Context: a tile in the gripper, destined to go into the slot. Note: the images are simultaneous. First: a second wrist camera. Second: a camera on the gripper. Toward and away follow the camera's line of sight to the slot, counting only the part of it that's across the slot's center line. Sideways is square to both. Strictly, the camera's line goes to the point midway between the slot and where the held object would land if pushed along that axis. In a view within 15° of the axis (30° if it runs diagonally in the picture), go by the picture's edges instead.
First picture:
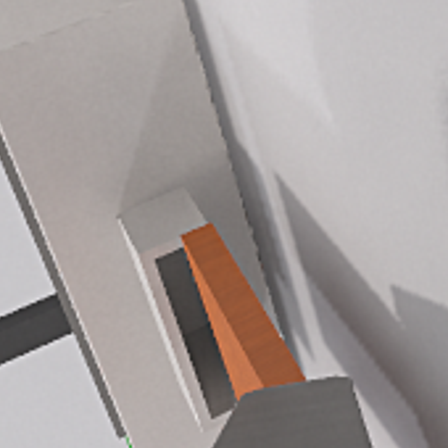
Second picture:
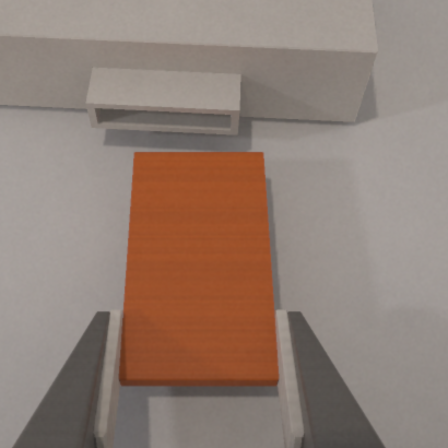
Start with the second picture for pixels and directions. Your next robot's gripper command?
Tilt the tile's rear end 3 deg left, pivoting on its tip. Shift the tile 8 mm left and 2 mm towards the camera. Then guide it straight in.
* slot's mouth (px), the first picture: x=205, y=333
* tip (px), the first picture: x=225, y=315
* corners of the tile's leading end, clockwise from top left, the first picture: x=179, y=234, x=211, y=221, x=266, y=388, x=237, y=401
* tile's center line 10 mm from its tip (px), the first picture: x=250, y=360
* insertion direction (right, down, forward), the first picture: [-0.41, -0.44, 0.80]
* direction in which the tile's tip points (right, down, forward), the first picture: [-0.37, -0.40, 0.84]
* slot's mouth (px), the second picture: x=163, y=119
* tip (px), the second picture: x=198, y=156
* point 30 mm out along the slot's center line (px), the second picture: x=149, y=246
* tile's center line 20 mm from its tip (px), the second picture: x=198, y=242
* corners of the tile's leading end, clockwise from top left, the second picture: x=134, y=151, x=263, y=151, x=262, y=161, x=135, y=161
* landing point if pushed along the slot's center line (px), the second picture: x=200, y=126
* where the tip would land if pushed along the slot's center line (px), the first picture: x=205, y=281
